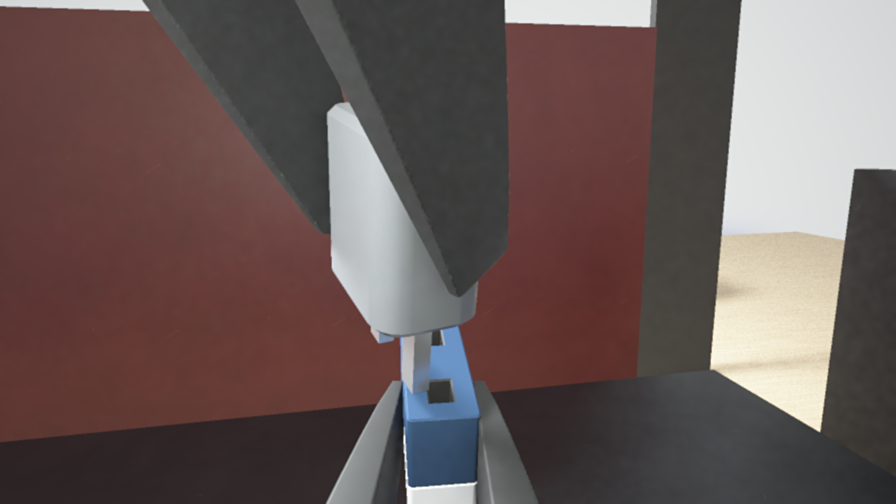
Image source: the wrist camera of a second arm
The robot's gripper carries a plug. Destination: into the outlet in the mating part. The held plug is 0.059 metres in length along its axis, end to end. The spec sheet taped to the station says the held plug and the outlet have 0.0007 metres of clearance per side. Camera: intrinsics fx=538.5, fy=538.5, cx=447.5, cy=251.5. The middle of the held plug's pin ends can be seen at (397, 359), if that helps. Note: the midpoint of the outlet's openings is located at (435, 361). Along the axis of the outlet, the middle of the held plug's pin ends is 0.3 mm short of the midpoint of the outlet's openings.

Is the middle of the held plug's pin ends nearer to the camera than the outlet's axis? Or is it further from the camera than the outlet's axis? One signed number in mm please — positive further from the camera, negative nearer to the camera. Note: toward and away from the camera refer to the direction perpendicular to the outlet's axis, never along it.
1
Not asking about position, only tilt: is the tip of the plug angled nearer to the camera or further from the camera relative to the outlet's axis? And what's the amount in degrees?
Nearer, 1°
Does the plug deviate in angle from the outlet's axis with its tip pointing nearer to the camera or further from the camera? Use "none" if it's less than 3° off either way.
none
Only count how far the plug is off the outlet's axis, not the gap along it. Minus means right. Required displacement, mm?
-9 mm
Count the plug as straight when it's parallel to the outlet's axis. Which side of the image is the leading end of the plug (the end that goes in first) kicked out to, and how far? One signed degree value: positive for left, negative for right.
2°
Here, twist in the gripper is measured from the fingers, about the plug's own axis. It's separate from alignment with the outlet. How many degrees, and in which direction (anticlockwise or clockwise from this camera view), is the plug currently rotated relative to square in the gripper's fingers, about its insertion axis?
20°, clockwise
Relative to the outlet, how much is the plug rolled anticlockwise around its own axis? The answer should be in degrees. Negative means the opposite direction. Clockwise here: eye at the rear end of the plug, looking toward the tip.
19
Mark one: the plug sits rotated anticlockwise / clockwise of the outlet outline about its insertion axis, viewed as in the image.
anticlockwise
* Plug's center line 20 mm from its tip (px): (399, 286)
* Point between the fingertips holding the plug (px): (405, 244)
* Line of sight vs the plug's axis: 56°
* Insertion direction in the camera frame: [-0.02, 0.91, 0.41]
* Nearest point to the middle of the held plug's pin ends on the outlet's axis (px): (435, 360)
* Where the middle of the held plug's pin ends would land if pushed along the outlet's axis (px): (397, 360)
